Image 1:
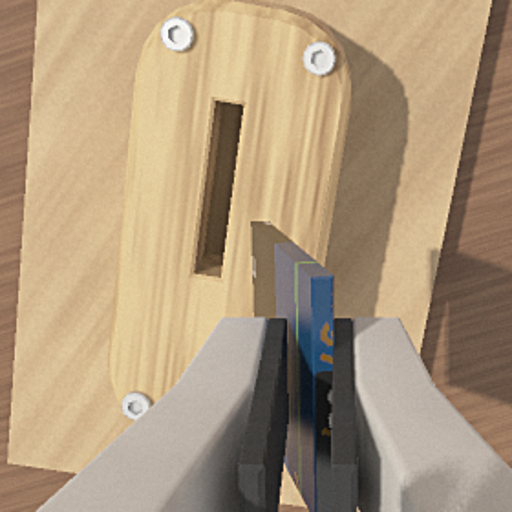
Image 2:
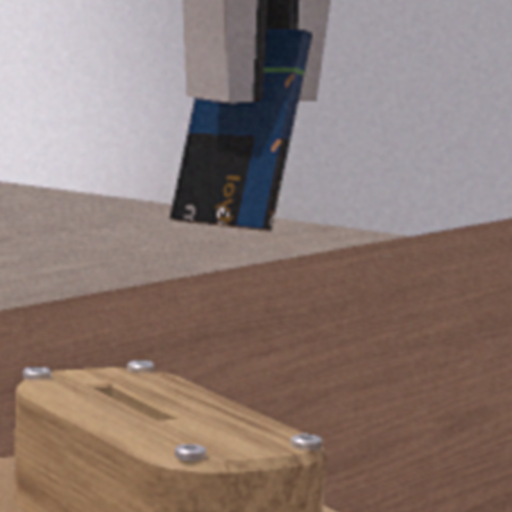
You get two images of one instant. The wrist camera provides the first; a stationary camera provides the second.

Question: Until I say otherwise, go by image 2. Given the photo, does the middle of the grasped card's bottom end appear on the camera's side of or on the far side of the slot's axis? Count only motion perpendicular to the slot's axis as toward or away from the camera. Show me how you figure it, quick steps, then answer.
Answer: Image 2: leading end at (218, 225), slot at (134, 401)
Image 1: leading end at (262, 318), slot at (217, 192)
Let g be the gap along the axis, d the offset away from image 2's camera, and s the offset to the right in image 2
s ≈ 12.4 mm
In image 2 it looks 28.8 mm out along the axis: 0.97 g + 0.22 d = 28.8
In image 1 it looks 10.7 mm out along the axis: 0.23 g - 0.97 d + 0.11 s = 10.7
Solving: g = 30.2 mm, d = -2.5 mm
So: camera's side

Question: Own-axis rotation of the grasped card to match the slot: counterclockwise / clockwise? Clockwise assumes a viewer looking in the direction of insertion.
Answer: clockwise

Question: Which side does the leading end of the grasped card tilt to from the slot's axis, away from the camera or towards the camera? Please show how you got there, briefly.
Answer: If it were straight, the grasped card would be seen about 82° from end-on
It's seen about 94° from end-on
Its rear end leans 94 - 82 = 12° away from the camera, so its leading end points towards the camera
So: towards

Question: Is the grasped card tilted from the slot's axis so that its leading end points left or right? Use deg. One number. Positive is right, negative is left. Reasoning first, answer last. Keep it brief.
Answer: Leading end at (218, 225)
20 mm back along its center line: (244, 104)
If it were straight, that would be at (224, 100)
The difference has a component of 20.1 px right
At about 6.27 px/mm, that's 20.1 / 6.27 = 3.2 mm
Its rear end leans asin(3.2 / 20) = 9° that way, so its leading end points left
So: -9
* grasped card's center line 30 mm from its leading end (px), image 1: (319, 396)
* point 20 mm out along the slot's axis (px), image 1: (200, 223)
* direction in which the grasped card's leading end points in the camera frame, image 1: [-0.25, -0.26, 0.93]
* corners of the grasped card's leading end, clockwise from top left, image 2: (168, 219), (261, 229), (271, 232), (178, 221)
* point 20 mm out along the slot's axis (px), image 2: (139, 281)
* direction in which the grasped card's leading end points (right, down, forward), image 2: [-0.20, 0.98, 0.00]
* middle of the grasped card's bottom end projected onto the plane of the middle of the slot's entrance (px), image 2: (210, 407)
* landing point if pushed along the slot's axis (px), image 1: (276, 254)

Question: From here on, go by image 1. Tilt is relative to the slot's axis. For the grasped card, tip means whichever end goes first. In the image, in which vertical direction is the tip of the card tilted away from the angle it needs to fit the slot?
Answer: Down

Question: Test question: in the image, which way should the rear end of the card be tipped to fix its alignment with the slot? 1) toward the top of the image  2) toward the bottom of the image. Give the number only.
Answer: 2
